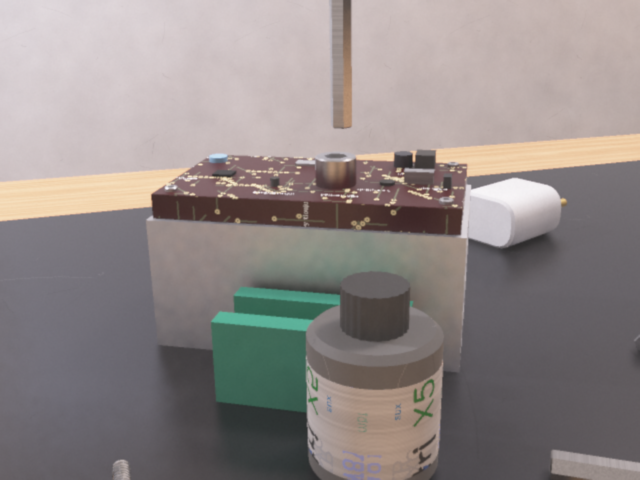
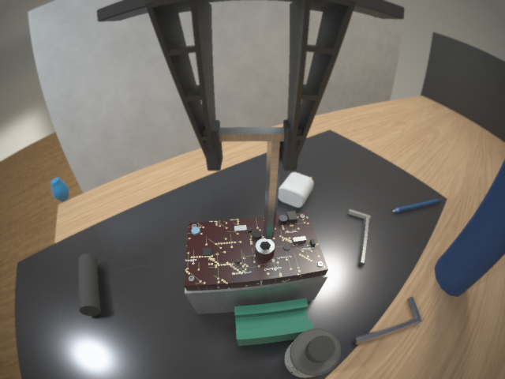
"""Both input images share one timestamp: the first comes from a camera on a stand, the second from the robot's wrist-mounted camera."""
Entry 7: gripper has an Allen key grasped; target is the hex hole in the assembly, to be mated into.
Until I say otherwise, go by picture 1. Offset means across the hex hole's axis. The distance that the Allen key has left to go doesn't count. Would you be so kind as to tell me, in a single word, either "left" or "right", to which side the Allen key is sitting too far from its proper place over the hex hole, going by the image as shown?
right

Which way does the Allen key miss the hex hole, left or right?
right

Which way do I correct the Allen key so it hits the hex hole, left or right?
left
